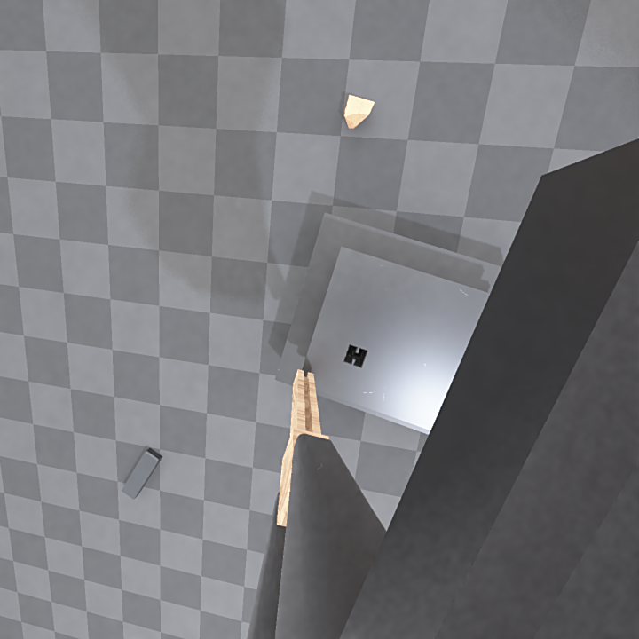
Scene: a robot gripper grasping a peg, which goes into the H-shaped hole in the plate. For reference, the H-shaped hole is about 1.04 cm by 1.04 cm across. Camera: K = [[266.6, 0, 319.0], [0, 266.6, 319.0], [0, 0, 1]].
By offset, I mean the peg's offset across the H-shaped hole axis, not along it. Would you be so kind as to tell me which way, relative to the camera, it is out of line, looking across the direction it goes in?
Away from the camera
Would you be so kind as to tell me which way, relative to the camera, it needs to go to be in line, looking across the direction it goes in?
Toward the camera
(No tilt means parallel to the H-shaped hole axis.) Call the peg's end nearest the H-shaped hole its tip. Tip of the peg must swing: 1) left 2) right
2
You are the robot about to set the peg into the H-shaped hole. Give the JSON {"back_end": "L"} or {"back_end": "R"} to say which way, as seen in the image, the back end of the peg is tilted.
{"back_end": "R"}
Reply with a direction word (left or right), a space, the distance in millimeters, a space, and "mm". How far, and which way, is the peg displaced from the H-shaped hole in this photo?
left 25 mm
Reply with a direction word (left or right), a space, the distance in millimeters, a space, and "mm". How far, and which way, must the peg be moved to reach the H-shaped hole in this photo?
right 25 mm
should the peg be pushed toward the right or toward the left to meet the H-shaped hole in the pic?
toward the right
